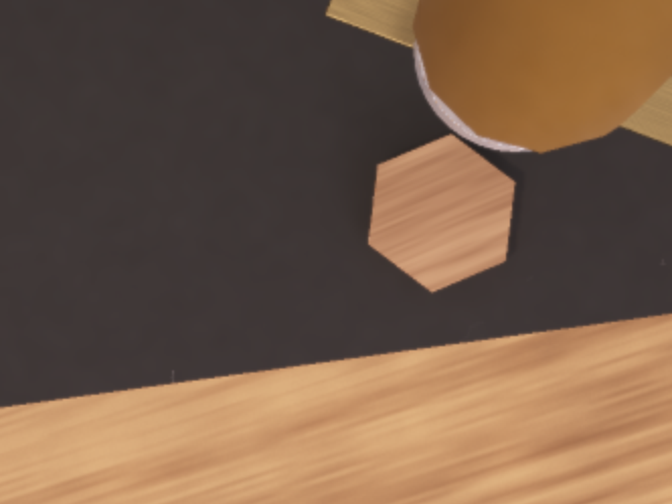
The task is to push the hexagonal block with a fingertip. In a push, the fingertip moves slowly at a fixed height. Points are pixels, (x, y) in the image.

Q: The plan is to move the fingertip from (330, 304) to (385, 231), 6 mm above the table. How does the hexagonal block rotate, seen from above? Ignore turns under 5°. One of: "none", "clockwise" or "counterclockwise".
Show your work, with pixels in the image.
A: In the image, it goes mostly up.
The center of mass is at (440, 213).
The push's line passes left of the center of mass.
Pushing up, left of the center of mass, turns it clockwise.
Answer: clockwise
